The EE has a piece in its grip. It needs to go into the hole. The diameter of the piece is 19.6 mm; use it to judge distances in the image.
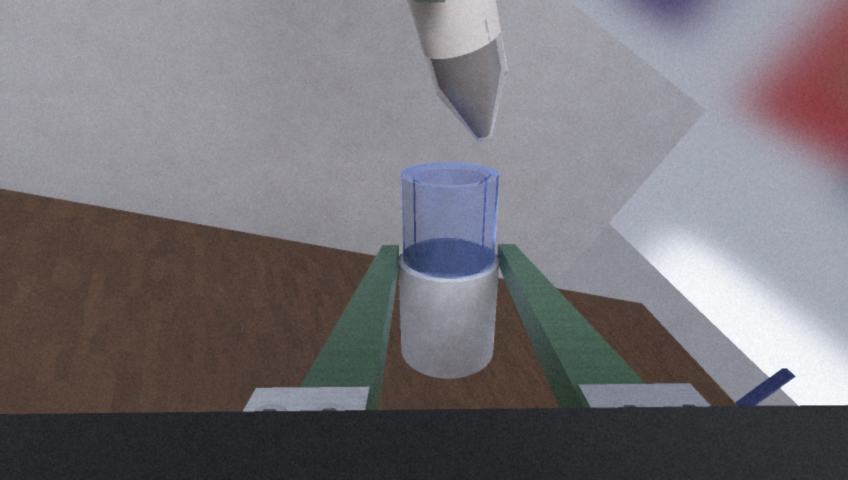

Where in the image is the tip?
(483, 136)
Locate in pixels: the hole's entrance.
(449, 173)
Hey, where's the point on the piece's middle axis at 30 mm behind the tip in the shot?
(458, 29)
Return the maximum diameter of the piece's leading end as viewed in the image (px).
17 px
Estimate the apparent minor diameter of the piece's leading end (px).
9 px
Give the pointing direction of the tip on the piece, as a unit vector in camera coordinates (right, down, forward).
[0.29, 0.68, 0.67]
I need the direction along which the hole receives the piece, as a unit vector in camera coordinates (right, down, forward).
[0.00, 0.91, 0.41]
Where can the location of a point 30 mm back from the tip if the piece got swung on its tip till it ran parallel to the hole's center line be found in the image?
(488, 18)
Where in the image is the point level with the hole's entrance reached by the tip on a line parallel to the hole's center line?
(481, 168)
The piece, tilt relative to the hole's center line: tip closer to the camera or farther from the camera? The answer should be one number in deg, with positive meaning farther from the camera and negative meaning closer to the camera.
+22
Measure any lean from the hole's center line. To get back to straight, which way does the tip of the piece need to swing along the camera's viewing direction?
Toward the camera
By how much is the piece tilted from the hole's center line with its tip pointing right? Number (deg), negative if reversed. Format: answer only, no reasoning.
+15
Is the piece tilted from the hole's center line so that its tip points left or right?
right
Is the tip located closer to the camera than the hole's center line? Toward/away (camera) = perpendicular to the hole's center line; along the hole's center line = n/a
no
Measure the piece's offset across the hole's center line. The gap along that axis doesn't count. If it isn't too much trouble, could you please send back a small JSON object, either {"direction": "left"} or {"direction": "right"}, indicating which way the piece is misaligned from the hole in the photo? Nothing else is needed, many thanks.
{"direction": "right"}
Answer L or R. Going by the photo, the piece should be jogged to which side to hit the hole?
L
